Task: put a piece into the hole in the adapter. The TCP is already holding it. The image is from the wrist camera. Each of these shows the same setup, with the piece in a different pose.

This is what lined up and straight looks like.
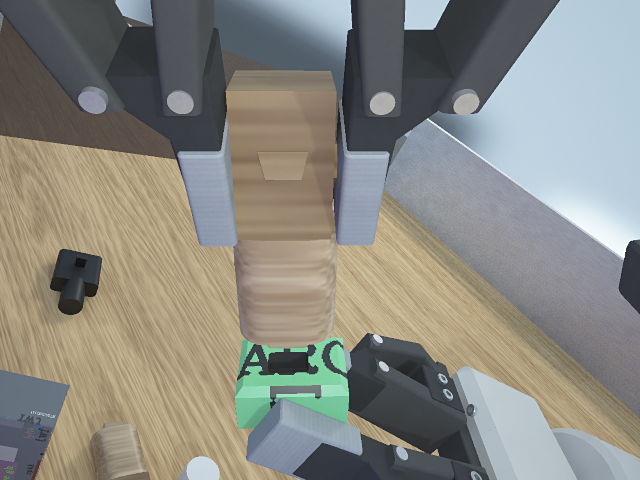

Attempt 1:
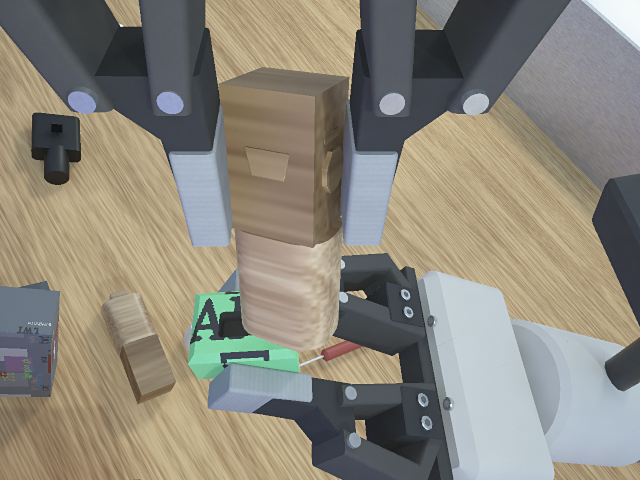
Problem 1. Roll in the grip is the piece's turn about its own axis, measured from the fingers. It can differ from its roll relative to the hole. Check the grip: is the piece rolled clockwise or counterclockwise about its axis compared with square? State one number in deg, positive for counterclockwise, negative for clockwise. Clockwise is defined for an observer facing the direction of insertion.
-26

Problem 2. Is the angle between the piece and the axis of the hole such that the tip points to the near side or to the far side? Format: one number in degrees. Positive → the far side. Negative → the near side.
-22

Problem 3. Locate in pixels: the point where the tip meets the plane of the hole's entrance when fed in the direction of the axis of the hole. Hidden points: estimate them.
(291, 344)

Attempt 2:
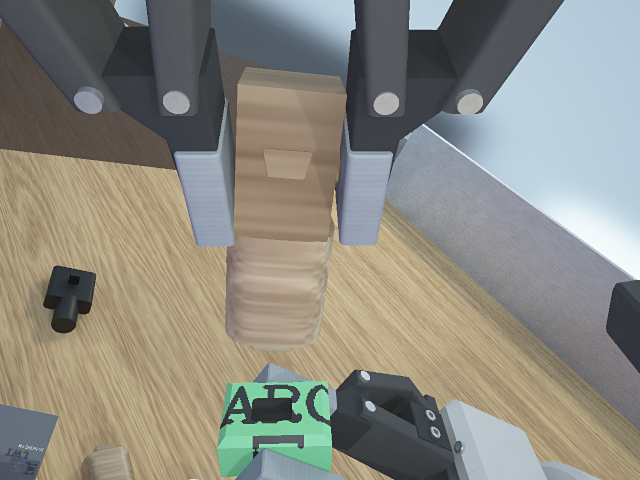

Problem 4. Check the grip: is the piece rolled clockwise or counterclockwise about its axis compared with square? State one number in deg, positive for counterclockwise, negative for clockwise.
0

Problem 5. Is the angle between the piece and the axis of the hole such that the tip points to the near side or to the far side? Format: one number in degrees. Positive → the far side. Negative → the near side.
-1

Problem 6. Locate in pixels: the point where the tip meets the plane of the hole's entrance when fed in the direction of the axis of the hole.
(274, 392)

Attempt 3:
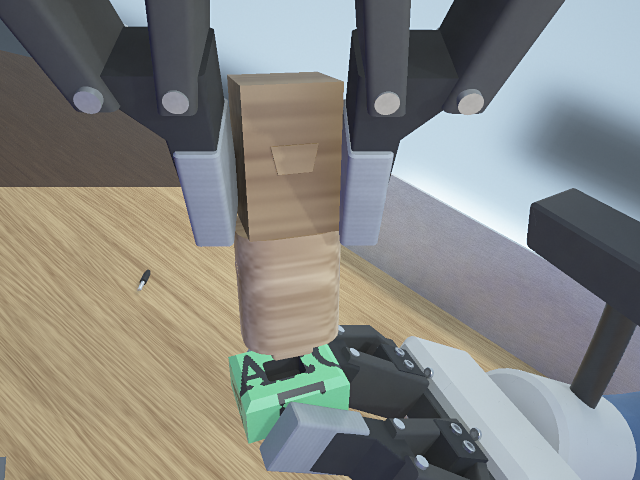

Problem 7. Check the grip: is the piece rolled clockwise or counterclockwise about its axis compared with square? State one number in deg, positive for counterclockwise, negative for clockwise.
15

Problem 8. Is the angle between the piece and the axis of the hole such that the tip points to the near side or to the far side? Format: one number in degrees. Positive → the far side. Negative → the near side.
-6

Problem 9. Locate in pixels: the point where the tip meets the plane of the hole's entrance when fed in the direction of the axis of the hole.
(290, 383)
